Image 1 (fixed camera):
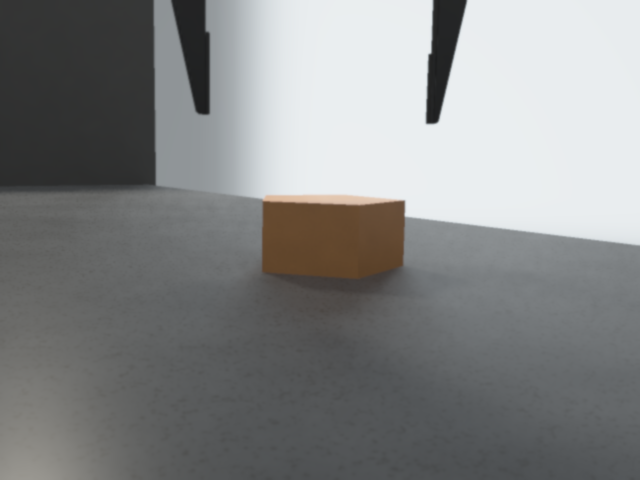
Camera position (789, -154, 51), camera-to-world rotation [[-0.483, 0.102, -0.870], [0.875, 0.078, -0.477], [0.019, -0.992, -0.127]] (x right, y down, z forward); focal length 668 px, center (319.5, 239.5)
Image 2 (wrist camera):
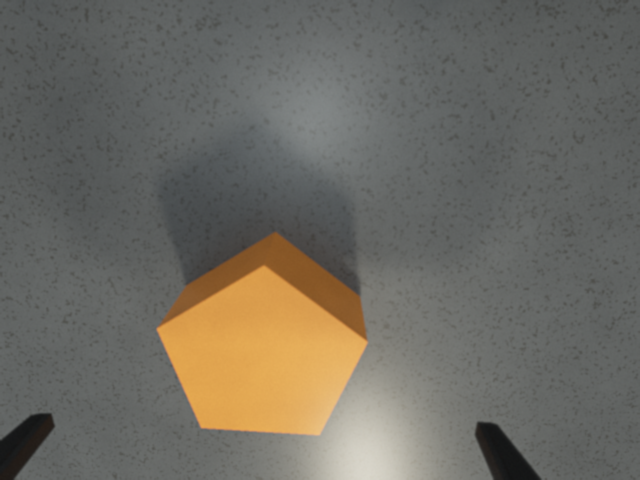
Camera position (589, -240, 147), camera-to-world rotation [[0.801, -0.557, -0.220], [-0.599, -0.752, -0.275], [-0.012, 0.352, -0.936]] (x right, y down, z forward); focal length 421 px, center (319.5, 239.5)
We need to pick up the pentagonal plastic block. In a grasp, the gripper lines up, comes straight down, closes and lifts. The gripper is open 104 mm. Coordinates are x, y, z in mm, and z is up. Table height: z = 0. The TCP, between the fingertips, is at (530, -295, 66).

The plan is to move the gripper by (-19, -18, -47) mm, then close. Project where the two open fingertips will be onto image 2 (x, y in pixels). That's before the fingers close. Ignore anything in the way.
(133, 379) and (411, 385)

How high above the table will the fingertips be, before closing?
19 mm

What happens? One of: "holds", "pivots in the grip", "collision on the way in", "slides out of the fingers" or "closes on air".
holds
